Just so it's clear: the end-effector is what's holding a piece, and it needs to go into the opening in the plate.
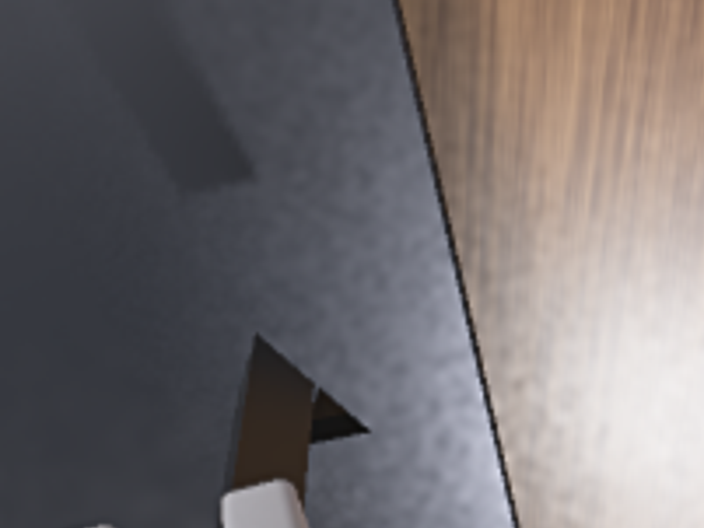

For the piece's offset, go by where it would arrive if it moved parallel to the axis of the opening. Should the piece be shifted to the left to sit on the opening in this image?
No
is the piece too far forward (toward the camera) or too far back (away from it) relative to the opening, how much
too far forward, 16.7 mm
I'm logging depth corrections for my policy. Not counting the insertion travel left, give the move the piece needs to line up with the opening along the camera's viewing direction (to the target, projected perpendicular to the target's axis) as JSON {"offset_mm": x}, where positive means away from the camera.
{"offset_mm": 16.7}
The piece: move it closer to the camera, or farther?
Farther
